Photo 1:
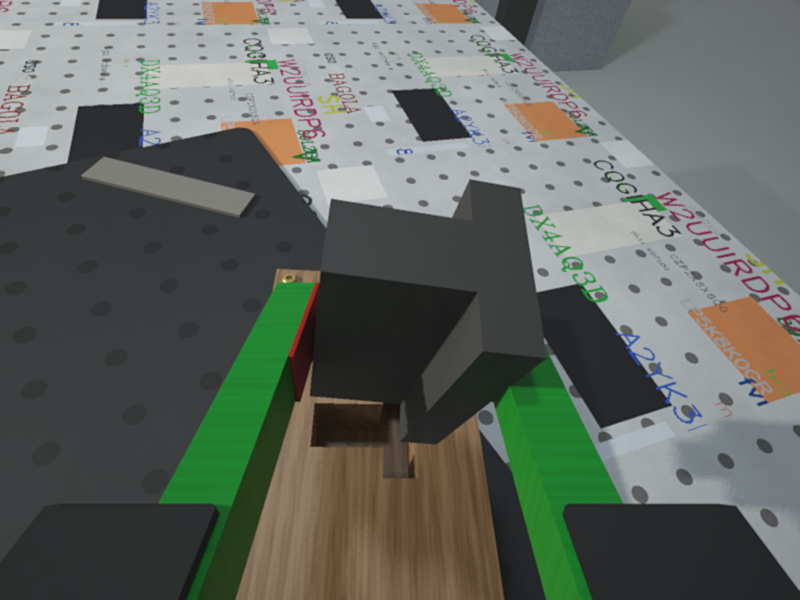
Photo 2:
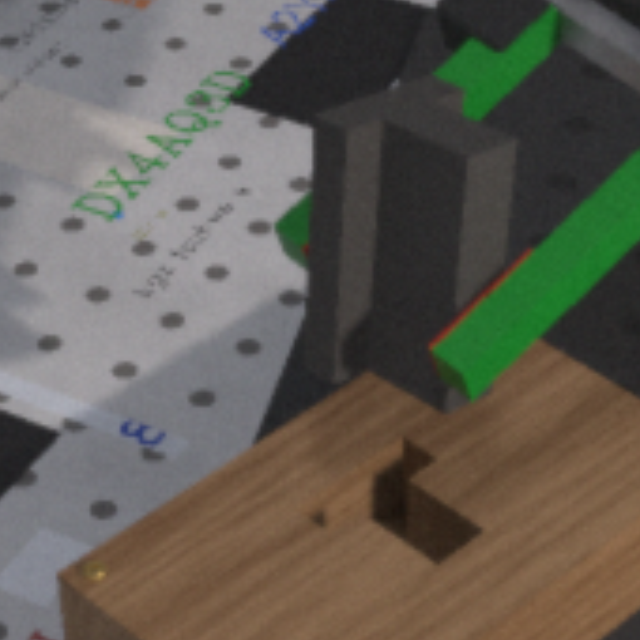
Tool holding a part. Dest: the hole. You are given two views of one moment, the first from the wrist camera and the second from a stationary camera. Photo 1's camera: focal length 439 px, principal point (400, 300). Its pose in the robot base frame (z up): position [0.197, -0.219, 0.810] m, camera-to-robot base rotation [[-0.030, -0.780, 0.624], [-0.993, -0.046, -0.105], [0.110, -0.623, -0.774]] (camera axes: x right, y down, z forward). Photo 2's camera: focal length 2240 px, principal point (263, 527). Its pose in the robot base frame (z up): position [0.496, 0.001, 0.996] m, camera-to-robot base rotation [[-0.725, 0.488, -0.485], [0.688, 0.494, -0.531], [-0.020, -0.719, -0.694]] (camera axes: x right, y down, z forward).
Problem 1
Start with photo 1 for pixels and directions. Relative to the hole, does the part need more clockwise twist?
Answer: No.

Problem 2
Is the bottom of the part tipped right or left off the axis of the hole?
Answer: left

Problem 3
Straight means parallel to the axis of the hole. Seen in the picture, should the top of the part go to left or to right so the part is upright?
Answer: left

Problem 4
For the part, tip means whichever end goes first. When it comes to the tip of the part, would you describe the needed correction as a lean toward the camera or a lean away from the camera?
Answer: Toward

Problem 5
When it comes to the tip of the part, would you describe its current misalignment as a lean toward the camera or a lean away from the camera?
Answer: Away

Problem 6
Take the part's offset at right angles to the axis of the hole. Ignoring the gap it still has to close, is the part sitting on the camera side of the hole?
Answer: Yes

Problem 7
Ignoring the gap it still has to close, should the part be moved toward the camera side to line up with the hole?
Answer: No

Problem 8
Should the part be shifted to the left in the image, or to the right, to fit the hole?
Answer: It should be shifted to the left.

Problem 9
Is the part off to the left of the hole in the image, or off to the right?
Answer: It's off to the right.
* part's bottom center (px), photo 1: (375, 376)
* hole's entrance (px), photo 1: (364, 425)
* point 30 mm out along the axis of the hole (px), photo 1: (370, 377)
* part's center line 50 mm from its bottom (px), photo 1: (428, 259)
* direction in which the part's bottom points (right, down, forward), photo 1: [-0.20, 0.49, 0.85]
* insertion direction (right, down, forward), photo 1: [-0.11, 0.62, 0.77]
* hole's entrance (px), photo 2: (404, 509)
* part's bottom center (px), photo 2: (412, 372)
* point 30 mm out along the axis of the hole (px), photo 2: (408, 397)
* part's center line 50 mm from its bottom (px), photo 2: (430, 134)
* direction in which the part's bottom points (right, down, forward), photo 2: [-0.03, 0.83, 0.56]
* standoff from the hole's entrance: 34.4 mm
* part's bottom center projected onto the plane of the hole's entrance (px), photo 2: (408, 501)
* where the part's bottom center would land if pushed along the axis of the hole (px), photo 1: (368, 431)

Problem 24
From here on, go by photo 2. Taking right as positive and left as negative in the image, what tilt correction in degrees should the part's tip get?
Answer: 2°
